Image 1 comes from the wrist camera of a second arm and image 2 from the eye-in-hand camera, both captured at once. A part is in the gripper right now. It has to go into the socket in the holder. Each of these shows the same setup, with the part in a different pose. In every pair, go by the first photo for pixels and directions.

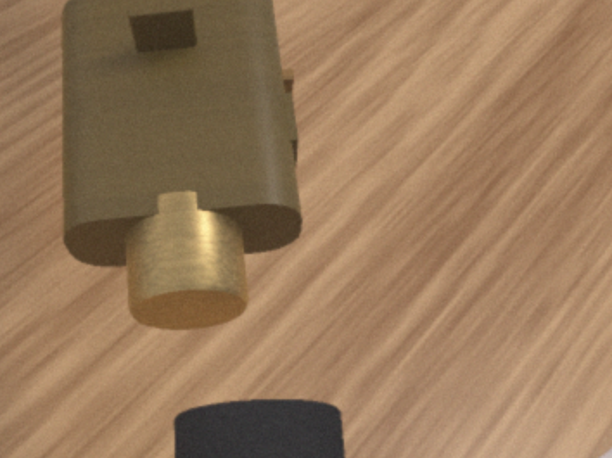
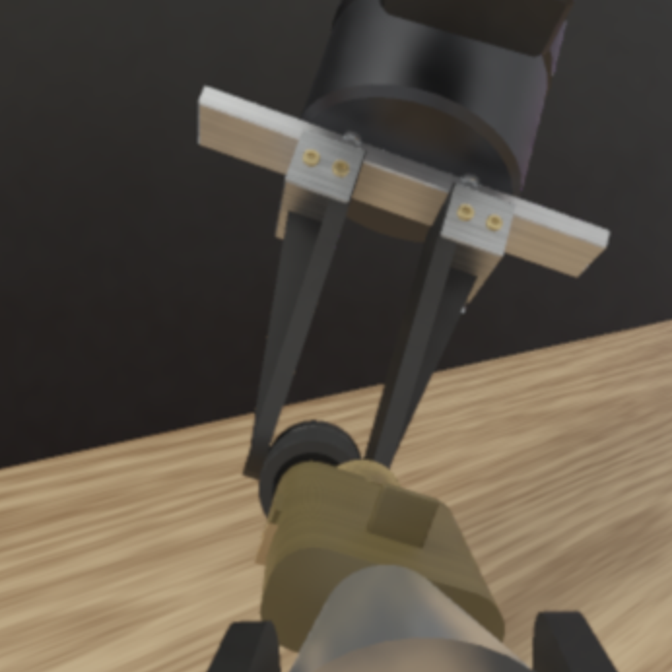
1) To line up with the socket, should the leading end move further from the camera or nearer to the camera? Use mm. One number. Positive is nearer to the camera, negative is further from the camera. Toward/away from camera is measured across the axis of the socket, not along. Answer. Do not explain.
-5.3
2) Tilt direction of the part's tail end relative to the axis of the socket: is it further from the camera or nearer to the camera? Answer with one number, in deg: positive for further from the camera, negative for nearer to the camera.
+2
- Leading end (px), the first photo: (189, 311)
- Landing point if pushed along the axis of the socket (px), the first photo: (191, 410)
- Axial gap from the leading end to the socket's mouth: 14.7 mm

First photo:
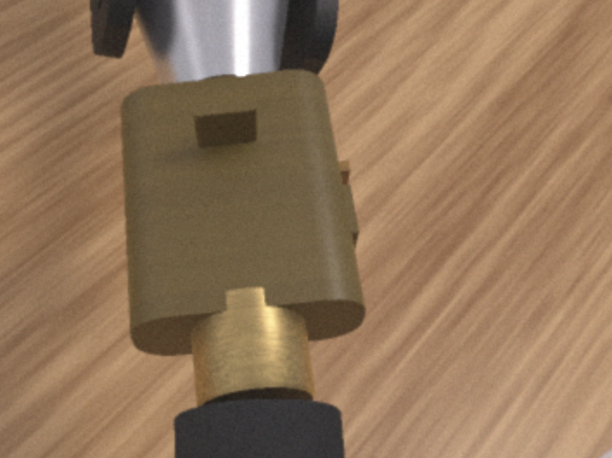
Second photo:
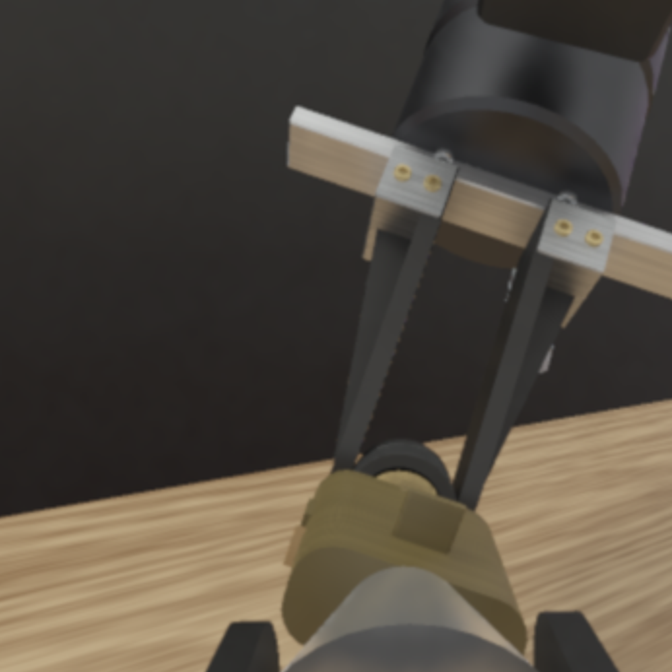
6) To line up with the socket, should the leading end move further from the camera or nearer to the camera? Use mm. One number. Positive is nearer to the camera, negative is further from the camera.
0.0
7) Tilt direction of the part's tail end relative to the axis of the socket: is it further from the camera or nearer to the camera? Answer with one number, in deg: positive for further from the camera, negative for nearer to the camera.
+5
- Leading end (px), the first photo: (256, 404)
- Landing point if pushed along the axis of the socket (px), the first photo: (257, 414)
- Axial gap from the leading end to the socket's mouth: 1.5 mm

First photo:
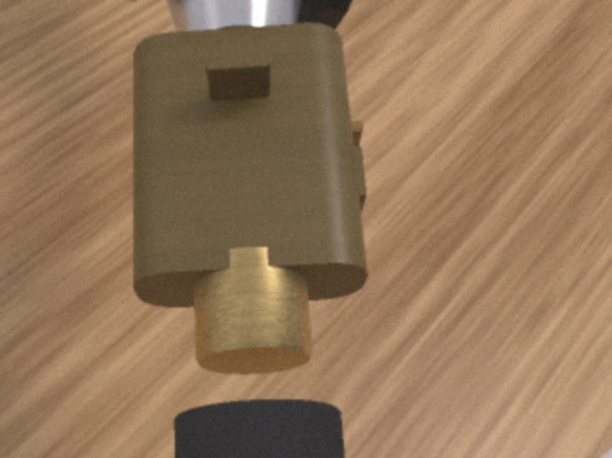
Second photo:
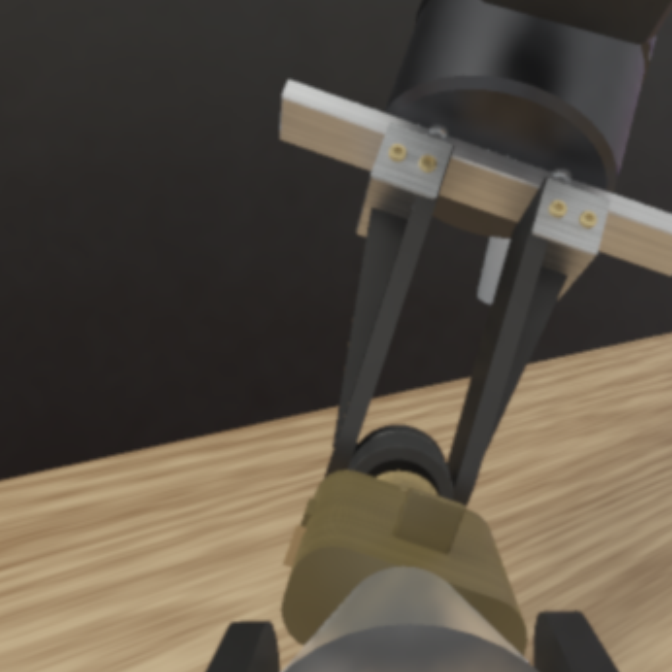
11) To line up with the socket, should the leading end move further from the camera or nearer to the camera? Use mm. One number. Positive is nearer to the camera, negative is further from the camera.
0.0
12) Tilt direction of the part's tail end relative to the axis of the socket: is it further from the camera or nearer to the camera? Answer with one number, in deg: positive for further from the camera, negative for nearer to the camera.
0
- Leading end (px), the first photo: (254, 361)
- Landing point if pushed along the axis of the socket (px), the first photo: (257, 414)
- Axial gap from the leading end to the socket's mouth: 8.0 mm

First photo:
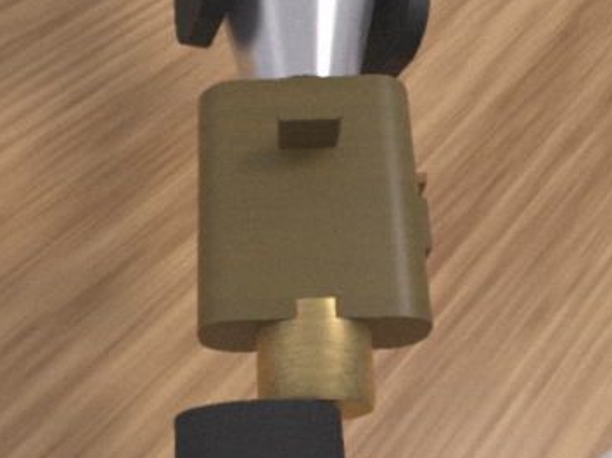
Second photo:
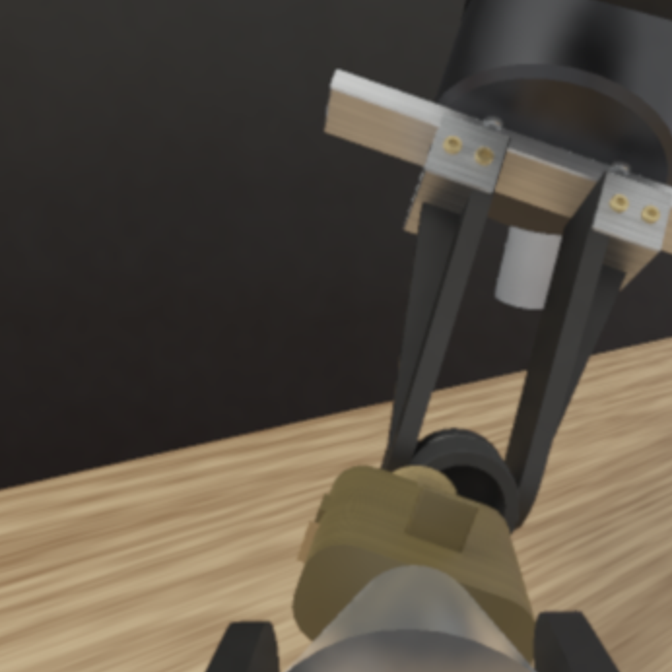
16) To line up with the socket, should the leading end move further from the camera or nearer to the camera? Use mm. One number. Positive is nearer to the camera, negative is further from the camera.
+3.1
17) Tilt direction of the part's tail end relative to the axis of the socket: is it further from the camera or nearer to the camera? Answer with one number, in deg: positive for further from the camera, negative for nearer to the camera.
+2
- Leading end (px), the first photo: (316, 411)
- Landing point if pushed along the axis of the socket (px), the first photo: (317, 415)
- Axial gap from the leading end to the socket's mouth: 0.5 mm

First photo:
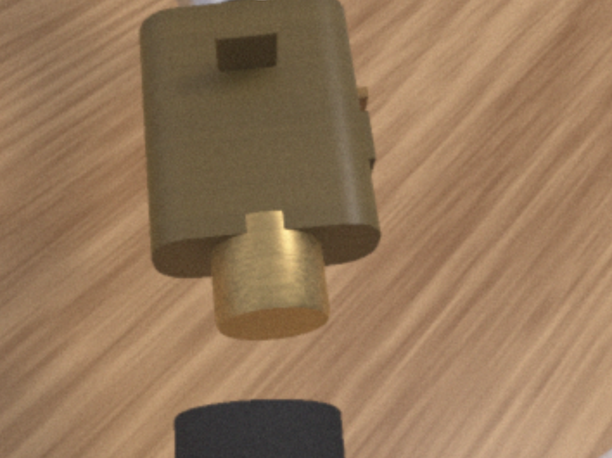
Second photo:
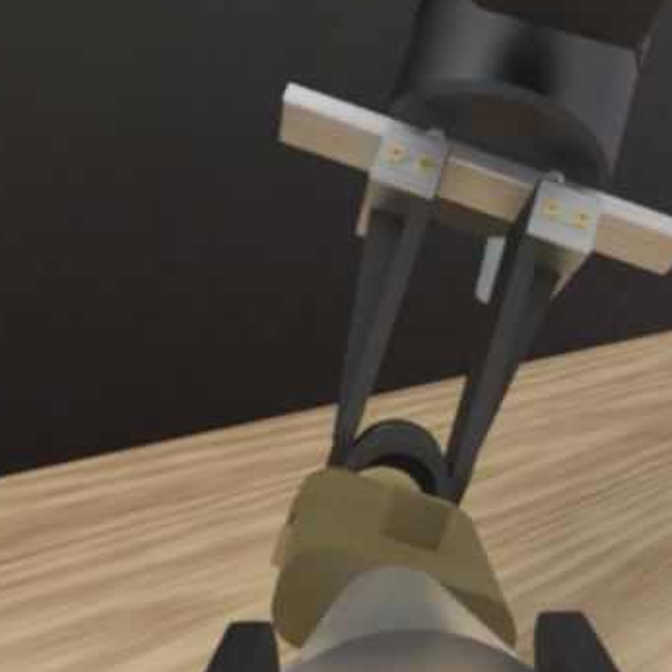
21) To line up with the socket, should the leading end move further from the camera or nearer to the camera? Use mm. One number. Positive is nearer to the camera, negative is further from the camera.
+0.4
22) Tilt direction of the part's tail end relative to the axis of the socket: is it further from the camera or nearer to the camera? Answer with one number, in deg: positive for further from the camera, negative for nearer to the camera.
0
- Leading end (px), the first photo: (273, 324)
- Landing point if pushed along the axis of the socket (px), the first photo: (279, 414)
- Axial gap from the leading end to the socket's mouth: 13.7 mm
